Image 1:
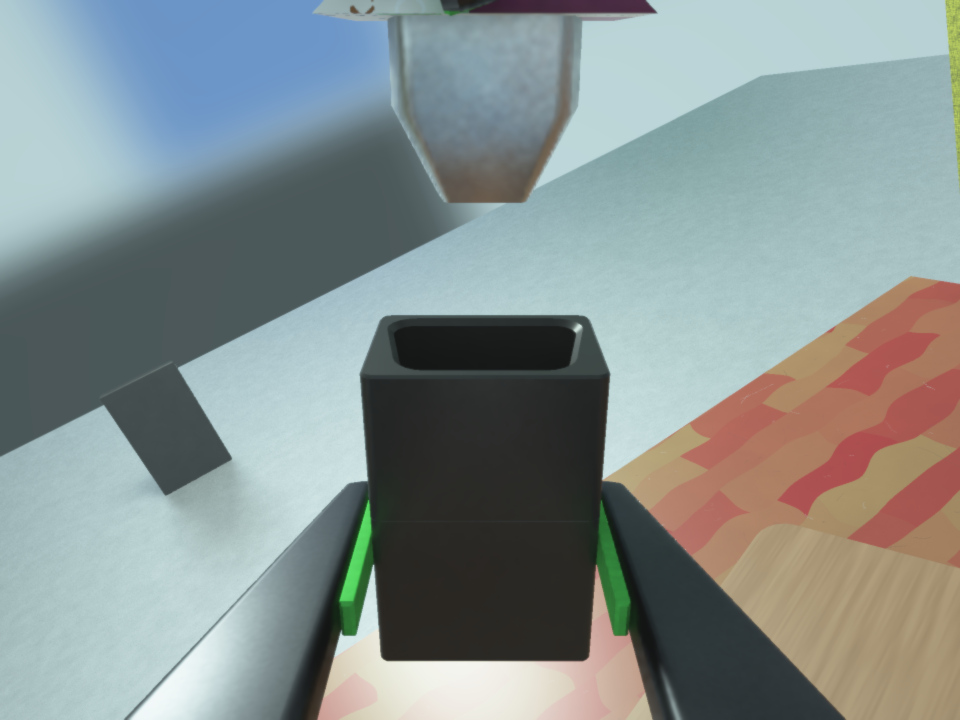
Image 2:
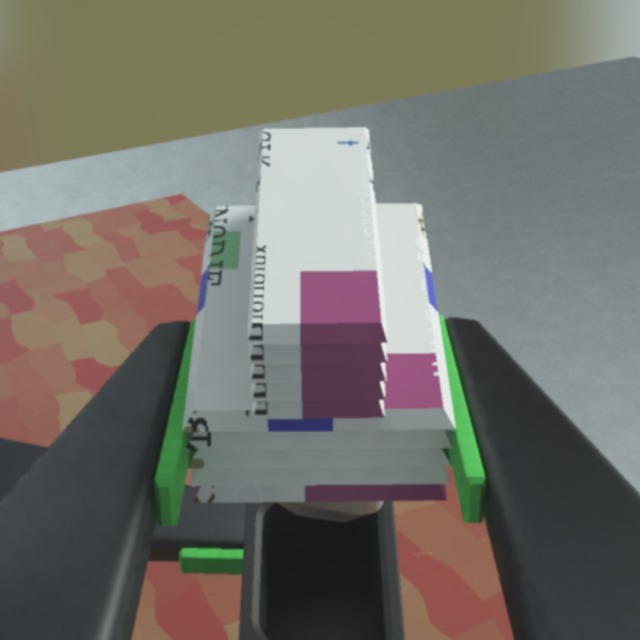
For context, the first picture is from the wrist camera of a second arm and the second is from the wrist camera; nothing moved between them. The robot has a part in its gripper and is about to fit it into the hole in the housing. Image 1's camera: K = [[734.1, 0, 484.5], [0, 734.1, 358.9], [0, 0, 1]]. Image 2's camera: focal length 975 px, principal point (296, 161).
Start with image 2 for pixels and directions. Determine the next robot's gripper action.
It's lined up and straight, so slide it straight in.
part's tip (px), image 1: (485, 197)
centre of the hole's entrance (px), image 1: (485, 342)
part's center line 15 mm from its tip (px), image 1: (485, 81)
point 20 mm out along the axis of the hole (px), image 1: (485, 209)
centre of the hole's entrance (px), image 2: (320, 564)
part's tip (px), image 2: (319, 480)
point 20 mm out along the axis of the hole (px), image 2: (319, 487)
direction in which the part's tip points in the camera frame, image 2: [0.02, 0.80, 0.60]
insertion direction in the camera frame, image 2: [0.02, 0.80, 0.60]
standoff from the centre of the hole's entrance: 21.7 mm
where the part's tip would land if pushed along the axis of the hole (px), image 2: (320, 564)
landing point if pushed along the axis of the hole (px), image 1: (485, 342)
